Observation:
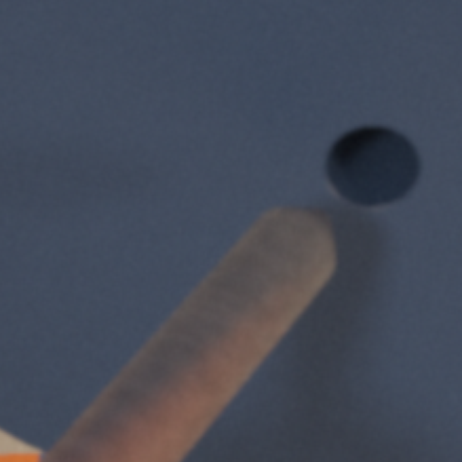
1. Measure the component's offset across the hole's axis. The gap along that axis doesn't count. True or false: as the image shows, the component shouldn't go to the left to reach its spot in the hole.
True
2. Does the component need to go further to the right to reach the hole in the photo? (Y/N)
Y
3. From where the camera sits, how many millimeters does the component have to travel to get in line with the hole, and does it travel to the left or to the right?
4 mm, to the right
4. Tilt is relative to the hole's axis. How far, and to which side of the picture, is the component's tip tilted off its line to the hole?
20° to the right
